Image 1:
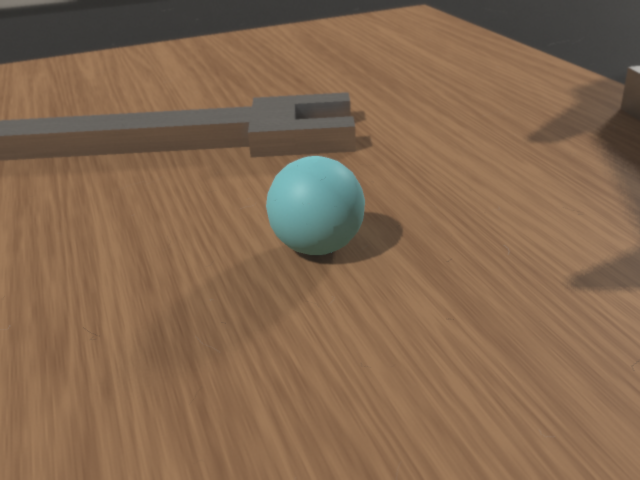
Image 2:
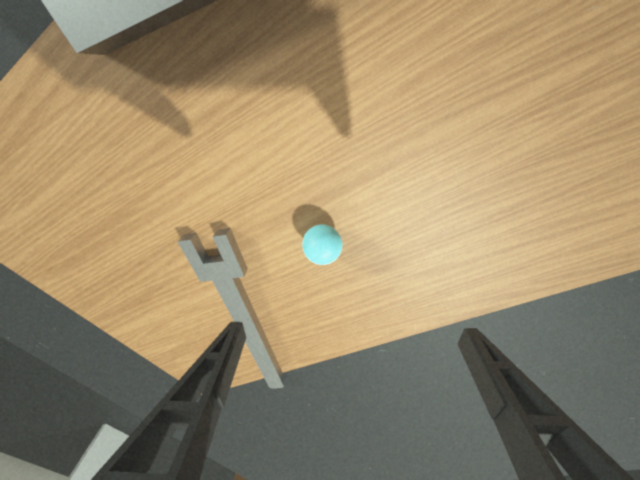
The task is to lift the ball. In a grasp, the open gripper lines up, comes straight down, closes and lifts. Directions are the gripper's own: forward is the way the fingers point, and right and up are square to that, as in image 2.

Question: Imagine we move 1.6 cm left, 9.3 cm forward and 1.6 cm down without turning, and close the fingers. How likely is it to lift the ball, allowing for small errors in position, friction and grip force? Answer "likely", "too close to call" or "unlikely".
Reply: likely
